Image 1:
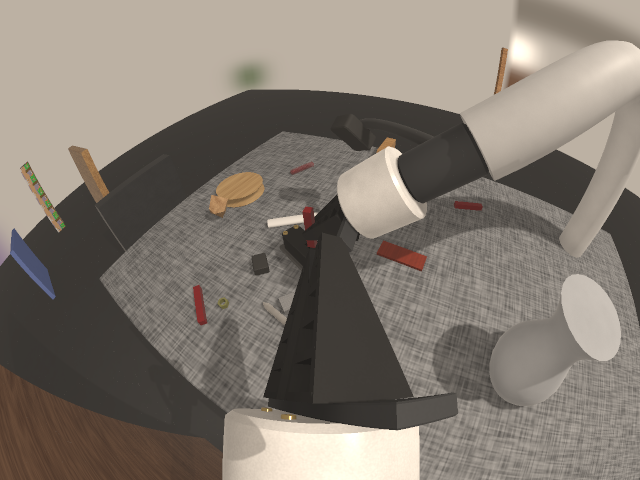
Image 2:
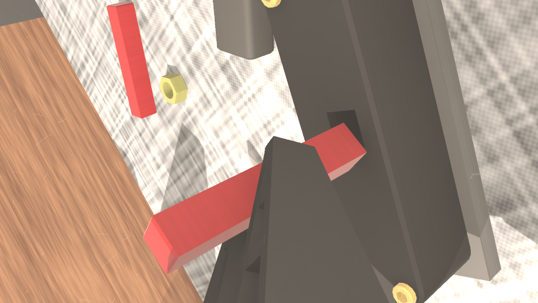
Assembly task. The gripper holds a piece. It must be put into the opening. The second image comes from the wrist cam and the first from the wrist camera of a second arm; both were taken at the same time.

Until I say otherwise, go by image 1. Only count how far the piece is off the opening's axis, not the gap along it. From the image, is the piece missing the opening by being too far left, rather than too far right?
No

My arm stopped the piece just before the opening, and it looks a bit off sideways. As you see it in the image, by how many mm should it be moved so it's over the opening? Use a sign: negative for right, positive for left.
+3 mm

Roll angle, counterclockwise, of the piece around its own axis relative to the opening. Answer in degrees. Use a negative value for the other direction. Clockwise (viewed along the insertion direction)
33

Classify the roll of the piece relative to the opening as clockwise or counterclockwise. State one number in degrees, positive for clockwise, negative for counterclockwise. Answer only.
-33

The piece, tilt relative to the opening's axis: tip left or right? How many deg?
Right, 1 degree

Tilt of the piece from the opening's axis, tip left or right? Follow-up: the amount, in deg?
Right, 1 degree

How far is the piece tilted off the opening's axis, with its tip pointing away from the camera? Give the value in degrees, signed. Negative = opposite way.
0

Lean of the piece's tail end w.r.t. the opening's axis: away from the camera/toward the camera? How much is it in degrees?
0 degrees

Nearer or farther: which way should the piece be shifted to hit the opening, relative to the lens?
Farther

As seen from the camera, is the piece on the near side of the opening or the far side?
near

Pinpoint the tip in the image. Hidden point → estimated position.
[312, 245]

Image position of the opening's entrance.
[310, 244]

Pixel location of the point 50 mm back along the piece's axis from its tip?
[308, 215]

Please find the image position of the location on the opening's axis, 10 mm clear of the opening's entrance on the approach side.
[309, 239]

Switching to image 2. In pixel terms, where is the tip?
[347, 146]

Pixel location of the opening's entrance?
[345, 129]

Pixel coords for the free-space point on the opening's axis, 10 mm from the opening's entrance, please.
[320, 142]

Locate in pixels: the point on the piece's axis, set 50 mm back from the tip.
[193, 228]

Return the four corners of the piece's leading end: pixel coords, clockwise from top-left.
[345, 124], [365, 150], [349, 167], [330, 142]

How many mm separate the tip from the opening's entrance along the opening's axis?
2 mm

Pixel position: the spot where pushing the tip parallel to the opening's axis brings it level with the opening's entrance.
[351, 144]

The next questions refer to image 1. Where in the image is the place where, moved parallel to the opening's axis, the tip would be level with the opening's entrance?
[312, 245]
